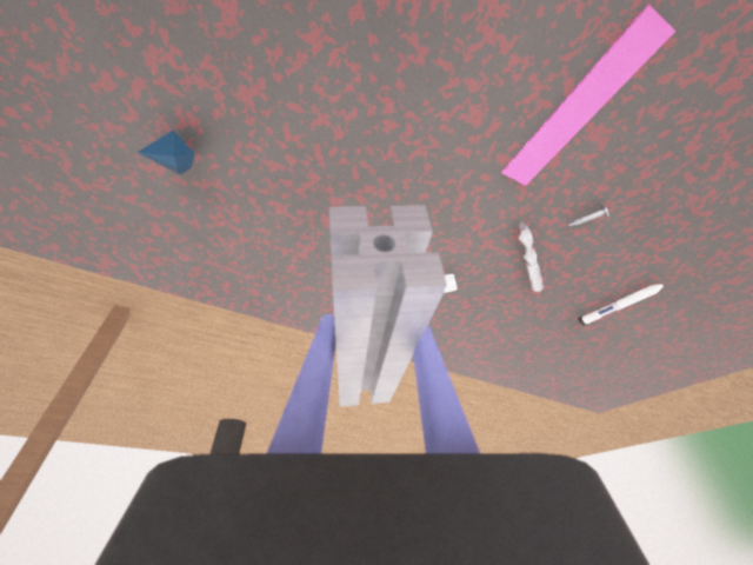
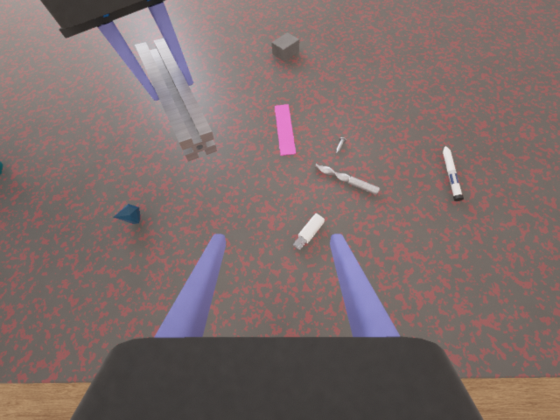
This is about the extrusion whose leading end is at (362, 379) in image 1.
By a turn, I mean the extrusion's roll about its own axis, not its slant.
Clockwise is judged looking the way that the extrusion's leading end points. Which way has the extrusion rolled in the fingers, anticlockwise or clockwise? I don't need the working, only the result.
anticlockwise
